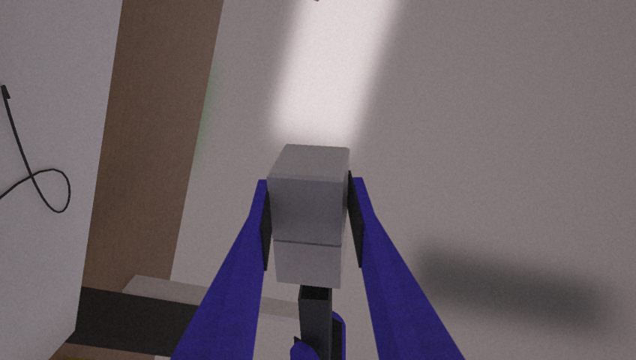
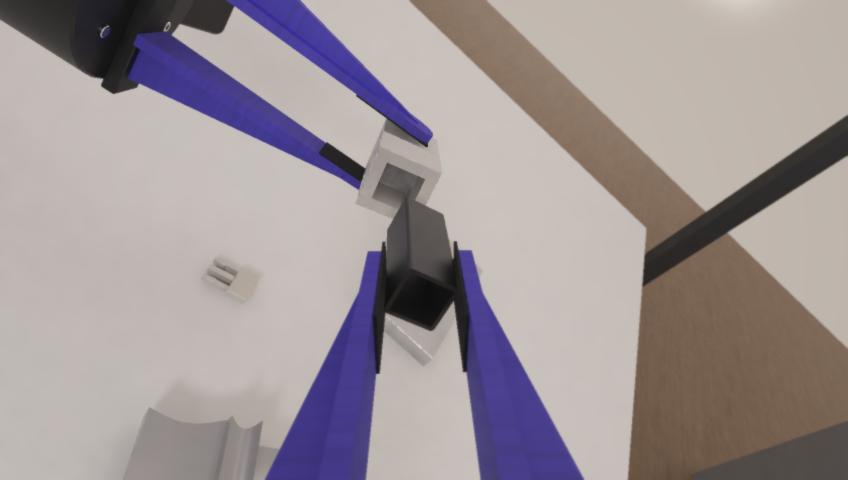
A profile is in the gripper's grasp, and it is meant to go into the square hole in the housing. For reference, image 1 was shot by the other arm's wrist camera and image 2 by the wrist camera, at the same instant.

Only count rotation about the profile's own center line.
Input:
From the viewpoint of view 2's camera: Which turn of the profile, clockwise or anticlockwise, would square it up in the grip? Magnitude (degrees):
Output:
29° anticlockwise

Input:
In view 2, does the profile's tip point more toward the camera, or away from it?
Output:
Away

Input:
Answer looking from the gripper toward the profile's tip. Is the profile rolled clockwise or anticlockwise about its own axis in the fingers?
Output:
Clockwise

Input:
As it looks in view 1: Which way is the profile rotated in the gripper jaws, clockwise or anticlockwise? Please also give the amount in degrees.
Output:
29° anticlockwise

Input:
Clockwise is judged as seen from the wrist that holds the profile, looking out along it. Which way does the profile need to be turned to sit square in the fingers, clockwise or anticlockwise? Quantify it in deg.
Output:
29° anticlockwise
